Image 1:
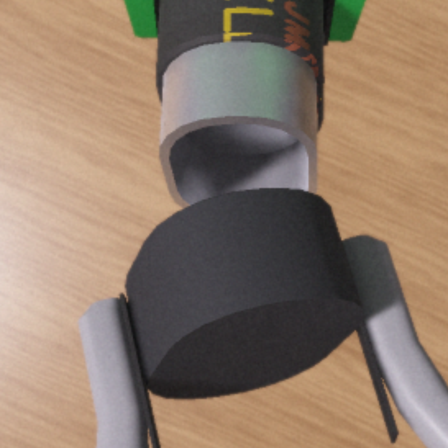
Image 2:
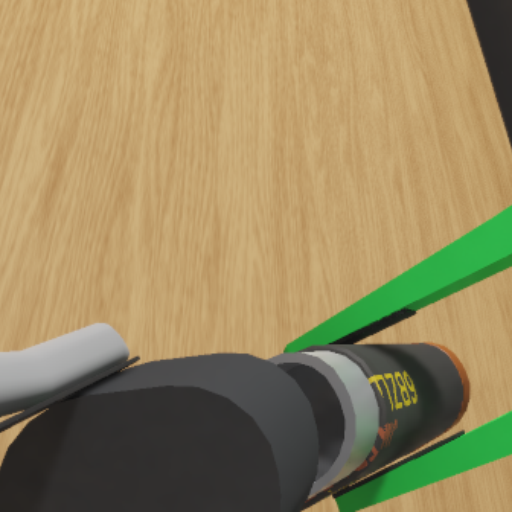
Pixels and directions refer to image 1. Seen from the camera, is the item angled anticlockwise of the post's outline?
No
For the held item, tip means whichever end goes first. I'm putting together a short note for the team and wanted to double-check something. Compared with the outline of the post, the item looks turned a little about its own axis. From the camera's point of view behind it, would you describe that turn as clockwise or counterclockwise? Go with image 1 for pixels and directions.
Clockwise
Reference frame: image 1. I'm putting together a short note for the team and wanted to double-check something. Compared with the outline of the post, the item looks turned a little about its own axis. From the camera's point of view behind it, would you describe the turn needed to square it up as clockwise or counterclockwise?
Counterclockwise
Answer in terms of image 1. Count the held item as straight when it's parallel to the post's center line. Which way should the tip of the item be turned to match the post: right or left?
Right
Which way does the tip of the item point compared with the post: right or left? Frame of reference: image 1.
Left
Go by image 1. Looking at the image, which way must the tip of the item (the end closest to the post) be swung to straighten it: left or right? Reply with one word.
right
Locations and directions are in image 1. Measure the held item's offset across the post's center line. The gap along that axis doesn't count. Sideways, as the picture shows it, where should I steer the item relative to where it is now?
Further right
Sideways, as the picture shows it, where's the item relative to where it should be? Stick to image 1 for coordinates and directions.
Too far left
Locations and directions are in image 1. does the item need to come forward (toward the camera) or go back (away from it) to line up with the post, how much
forward, 5.4 mm
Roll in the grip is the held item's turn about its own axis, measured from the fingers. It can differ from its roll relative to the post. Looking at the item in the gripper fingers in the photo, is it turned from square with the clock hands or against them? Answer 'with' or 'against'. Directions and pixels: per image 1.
with
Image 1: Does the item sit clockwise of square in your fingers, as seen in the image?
Yes
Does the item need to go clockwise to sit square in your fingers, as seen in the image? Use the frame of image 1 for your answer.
No
